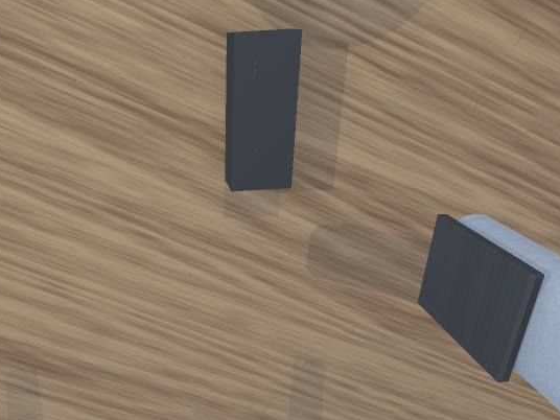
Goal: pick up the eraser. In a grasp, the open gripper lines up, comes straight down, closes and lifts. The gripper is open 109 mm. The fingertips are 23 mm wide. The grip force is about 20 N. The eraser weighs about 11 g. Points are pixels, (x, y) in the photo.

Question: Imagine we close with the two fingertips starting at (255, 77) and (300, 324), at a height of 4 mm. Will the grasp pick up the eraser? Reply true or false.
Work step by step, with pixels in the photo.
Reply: Way in: a finger hits the eraser at (233, 82).
Answer: false
